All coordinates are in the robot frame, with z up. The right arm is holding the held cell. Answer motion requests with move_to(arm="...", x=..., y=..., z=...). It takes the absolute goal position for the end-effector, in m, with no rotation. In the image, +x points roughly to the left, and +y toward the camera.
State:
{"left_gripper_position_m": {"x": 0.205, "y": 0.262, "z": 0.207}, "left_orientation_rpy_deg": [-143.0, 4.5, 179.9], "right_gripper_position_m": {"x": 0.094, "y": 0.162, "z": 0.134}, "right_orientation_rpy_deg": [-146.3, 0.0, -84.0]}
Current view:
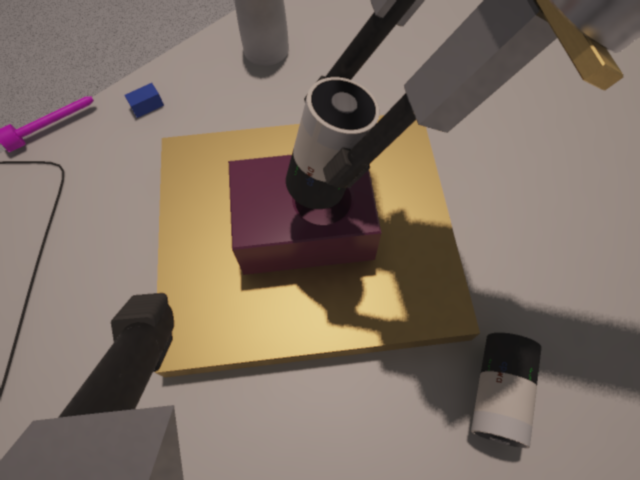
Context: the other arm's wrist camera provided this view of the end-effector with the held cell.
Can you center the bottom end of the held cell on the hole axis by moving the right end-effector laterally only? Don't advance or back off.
move_to(arm="right", x=0.088, y=0.151, z=0.134)

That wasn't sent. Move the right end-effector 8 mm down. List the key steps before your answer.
Now at {"x": 0.094, "y": 0.162, "z": 0.134}
Move by {"x": 0.000, "y": 0.000, "z": -0.008}
x: 0.094 + 0.000 = 0.094
y: 0.162 + 0.000 = 0.162
z: 0.134 - 0.008 = 0.126
So: move_to(arm="right", x=0.094, y=0.162, z=0.126)
